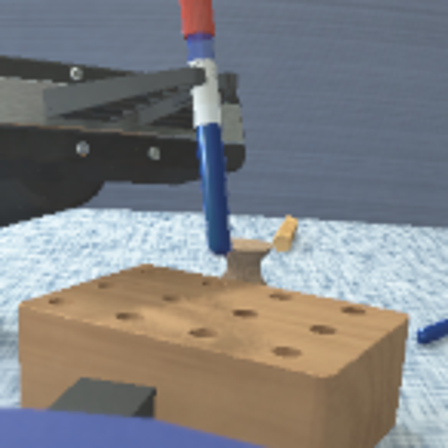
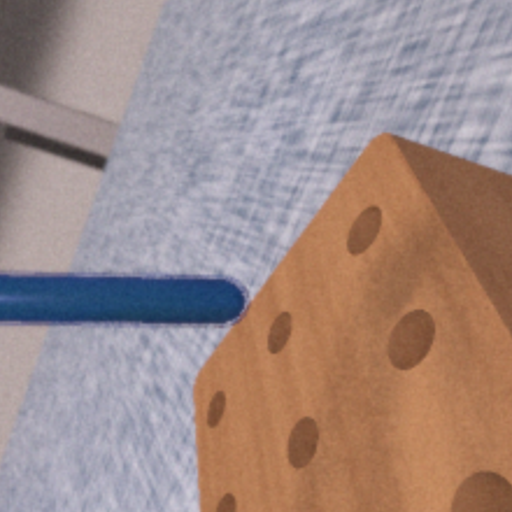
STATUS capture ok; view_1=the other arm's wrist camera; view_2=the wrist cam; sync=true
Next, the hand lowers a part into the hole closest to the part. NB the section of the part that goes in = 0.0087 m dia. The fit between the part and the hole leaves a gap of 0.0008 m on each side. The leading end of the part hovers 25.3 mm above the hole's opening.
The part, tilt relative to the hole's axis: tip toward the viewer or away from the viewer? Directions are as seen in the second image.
Away
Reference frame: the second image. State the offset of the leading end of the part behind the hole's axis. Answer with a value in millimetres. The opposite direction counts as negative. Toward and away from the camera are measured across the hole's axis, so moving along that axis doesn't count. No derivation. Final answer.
4.4
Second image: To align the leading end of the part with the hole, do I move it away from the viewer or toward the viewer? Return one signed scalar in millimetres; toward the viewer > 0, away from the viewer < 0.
4.4
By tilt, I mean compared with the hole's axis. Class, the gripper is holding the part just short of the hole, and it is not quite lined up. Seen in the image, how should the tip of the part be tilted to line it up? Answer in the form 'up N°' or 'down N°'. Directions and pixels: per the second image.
down 17°
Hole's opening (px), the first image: (204, 333)
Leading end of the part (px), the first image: (220, 258)
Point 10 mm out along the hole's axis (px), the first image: (205, 304)
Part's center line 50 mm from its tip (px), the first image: (207, 110)
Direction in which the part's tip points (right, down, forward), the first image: [0.08, 1.00, 0.03]
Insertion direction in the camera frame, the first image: [-0.02, 0.95, 0.31]
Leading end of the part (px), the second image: (246, 301)
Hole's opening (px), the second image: (410, 339)
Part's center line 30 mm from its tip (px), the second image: (69, 299)
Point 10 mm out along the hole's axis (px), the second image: (352, 320)
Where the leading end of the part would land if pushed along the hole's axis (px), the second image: (387, 348)
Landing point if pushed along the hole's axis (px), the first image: (216, 331)
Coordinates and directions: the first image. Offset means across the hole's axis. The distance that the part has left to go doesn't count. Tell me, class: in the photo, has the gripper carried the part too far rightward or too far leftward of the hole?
It has carried it too far rightward.
